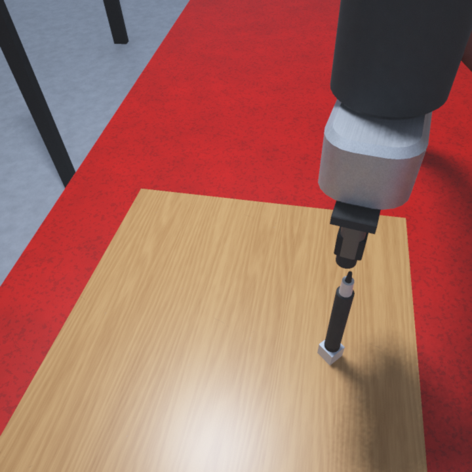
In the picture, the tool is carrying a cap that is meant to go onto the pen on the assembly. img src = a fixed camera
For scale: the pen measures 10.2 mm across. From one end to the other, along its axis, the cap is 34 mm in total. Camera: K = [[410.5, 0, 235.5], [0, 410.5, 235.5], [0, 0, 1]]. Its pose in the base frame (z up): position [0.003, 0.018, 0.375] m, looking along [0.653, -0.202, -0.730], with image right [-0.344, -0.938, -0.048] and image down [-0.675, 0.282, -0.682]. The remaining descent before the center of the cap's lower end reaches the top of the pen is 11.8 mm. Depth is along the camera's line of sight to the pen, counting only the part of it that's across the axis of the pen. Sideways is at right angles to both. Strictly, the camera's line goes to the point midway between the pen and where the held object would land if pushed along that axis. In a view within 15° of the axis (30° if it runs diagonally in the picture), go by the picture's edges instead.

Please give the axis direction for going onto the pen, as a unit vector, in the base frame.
[0.00, 0.00, -1.00]
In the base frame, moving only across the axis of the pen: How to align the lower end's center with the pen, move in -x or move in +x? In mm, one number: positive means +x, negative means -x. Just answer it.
-3.2
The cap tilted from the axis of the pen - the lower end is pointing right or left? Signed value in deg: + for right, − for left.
0
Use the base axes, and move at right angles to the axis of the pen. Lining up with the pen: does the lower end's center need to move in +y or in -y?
-y
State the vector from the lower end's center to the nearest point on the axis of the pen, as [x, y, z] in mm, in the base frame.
[-3.2, -3.7, 0.0]
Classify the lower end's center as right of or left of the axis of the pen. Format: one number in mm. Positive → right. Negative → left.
-4.9
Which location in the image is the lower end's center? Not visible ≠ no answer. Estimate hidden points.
[345, 261]
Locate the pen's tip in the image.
[350, 272]
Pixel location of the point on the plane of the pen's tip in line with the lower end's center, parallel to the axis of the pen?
[343, 271]
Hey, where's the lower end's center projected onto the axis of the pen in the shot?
[352, 262]
